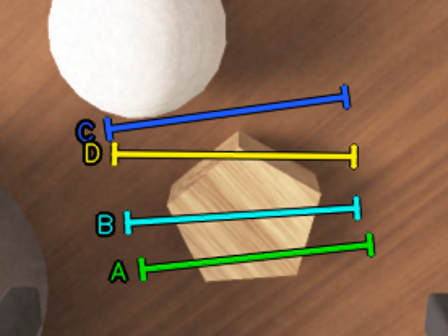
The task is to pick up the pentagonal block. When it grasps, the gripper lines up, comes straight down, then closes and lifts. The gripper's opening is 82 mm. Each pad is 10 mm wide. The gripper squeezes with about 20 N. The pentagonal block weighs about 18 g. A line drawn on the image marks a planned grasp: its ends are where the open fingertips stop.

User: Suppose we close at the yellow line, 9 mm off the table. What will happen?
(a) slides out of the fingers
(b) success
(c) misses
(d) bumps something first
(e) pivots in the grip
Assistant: a
